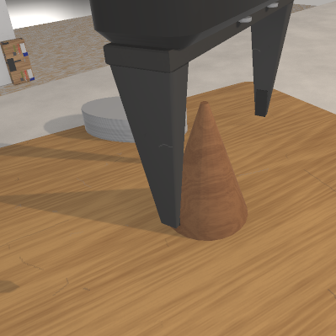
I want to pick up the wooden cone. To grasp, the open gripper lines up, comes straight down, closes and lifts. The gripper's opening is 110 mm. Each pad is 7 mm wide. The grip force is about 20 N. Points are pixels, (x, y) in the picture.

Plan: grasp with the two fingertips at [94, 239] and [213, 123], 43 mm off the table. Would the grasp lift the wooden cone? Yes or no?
No
